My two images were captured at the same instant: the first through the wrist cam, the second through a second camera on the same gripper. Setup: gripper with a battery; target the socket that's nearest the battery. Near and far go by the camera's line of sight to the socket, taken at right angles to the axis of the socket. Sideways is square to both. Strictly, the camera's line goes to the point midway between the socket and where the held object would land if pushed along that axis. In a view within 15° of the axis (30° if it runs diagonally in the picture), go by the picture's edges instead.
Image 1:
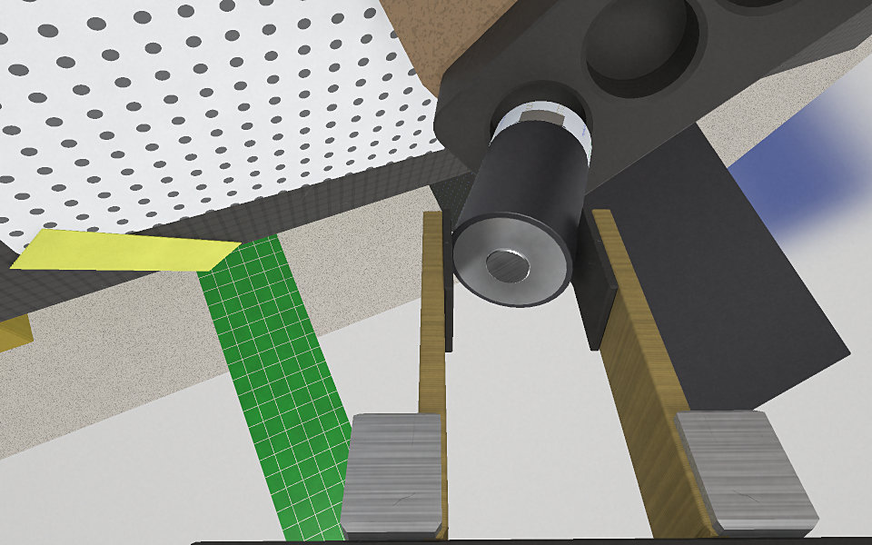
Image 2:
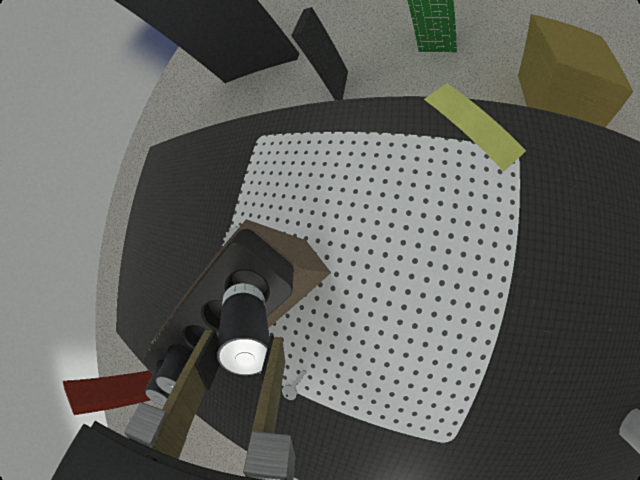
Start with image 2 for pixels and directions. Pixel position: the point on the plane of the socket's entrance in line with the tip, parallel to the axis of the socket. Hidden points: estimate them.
(247, 292)
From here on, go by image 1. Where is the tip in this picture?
(541, 146)
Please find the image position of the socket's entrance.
(537, 131)
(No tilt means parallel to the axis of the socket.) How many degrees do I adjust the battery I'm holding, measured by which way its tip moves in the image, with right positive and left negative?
-11°
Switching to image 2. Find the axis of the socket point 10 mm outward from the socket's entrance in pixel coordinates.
(244, 296)
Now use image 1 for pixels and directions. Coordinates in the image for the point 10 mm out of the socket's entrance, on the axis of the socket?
(539, 146)
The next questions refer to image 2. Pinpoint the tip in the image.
(243, 301)
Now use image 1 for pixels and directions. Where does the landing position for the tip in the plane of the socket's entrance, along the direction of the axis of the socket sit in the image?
(539, 126)
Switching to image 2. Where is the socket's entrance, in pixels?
(246, 290)
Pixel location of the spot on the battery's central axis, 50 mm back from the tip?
(244, 345)
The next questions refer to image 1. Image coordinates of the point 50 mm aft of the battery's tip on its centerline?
(515, 237)
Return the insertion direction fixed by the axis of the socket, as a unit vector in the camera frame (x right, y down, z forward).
[0.08, -0.68, 0.73]
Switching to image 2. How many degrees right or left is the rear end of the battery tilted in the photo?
10° right.
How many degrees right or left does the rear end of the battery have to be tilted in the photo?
10° left.
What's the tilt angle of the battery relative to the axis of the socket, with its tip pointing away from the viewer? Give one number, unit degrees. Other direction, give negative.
5
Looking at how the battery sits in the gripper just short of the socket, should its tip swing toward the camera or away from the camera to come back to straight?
Its tip should swing 5° toward the camera.
